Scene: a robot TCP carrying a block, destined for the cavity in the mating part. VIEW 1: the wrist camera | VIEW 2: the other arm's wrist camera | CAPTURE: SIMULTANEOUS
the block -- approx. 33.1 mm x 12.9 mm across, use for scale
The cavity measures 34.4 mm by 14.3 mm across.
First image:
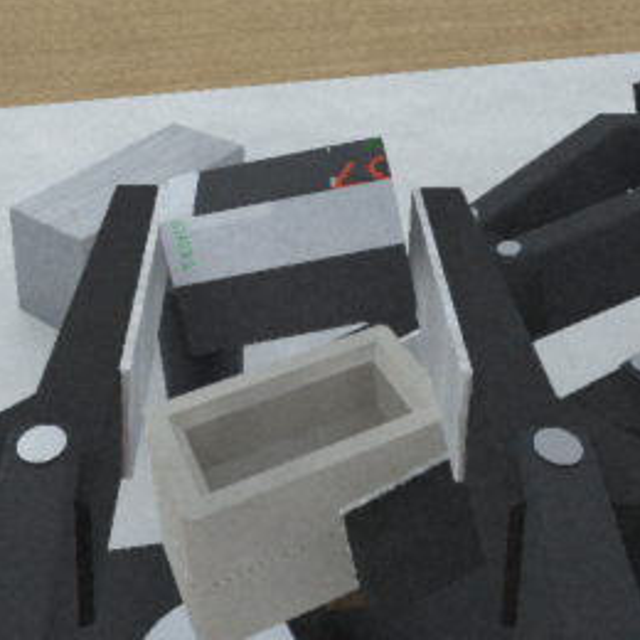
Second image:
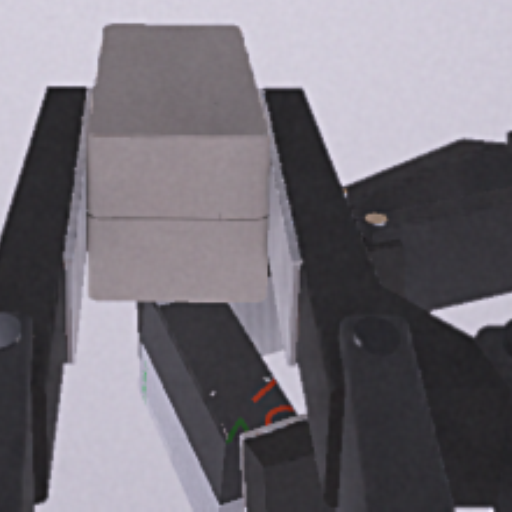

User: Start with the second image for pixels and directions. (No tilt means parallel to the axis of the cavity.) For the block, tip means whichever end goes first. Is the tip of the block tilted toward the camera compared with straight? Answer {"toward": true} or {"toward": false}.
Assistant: {"toward": true}

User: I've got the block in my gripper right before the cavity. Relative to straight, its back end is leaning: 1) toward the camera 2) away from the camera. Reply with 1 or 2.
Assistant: 2

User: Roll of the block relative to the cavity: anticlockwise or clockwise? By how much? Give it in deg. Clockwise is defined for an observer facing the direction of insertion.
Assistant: 22 degrees clockwise

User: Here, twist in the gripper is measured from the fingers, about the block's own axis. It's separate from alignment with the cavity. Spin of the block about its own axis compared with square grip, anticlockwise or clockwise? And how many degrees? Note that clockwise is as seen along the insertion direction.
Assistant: 0 degrees

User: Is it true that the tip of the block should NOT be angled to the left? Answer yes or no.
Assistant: no

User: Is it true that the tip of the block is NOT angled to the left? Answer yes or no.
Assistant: yes

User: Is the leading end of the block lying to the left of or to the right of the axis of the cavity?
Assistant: Right

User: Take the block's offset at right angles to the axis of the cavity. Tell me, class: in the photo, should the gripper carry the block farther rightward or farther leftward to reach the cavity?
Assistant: It should carry it farther leftward.
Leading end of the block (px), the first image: [304, 308]
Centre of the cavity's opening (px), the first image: [296, 411]
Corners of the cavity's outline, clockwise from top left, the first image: [181, 419], [371, 350], [412, 402], [209, 482]
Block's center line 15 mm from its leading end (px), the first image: [283, 218]
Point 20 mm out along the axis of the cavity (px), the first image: [285, 301]
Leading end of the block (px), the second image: [217, 346]
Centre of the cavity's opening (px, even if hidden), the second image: [173, 213]
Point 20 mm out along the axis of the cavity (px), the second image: [172, 328]
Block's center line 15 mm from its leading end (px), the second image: [210, 423]
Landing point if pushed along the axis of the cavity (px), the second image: [219, 214]
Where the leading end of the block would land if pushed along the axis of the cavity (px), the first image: [317, 441]
